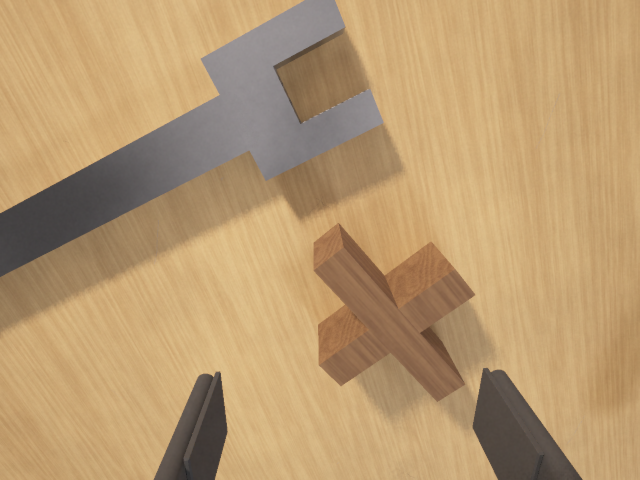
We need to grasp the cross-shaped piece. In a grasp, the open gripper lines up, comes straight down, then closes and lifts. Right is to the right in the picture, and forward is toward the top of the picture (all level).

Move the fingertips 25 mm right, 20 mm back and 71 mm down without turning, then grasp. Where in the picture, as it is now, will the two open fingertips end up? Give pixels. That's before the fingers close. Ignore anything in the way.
(311, 324) and (461, 322)

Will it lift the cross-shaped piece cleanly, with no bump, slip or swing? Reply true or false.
true

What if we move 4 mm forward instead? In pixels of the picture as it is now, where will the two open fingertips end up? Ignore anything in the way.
(223, 391) and (478, 387)

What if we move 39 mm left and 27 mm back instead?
(106, 470) and (341, 466)

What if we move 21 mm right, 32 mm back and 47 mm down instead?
(303, 377) and (469, 374)

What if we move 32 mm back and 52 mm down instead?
(257, 370) and (418, 368)

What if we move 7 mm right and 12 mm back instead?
(252, 433) and (494, 430)

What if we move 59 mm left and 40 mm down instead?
(98, 325) and (286, 323)

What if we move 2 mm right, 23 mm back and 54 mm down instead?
(261, 350) and (424, 348)
